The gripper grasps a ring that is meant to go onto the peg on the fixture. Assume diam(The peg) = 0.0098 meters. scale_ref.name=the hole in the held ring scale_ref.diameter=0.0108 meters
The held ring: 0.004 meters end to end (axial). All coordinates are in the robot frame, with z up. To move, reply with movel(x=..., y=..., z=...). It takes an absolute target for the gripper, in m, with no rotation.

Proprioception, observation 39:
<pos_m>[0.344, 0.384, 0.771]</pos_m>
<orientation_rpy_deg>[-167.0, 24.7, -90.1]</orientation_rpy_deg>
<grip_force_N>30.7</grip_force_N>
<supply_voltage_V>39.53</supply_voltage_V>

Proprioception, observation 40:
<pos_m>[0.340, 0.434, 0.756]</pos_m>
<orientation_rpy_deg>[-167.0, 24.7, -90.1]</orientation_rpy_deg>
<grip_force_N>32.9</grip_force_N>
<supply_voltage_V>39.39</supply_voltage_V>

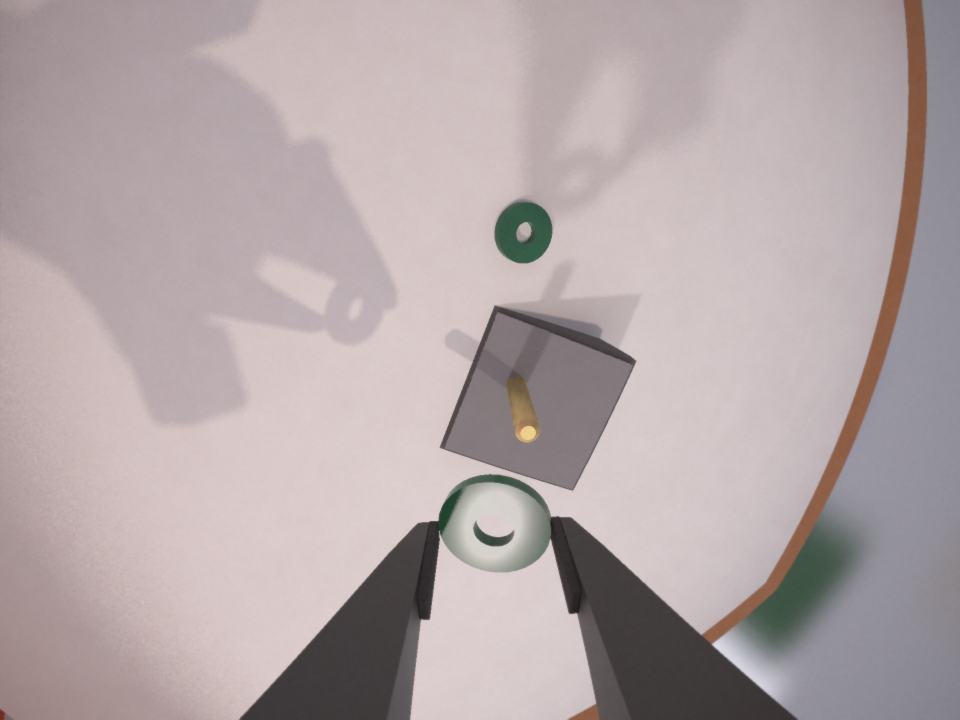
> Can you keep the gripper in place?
movel(x=0.340, y=0.434, z=0.756)
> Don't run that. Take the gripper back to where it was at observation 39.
movel(x=0.344, y=0.384, z=0.771)
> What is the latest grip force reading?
32.9 N
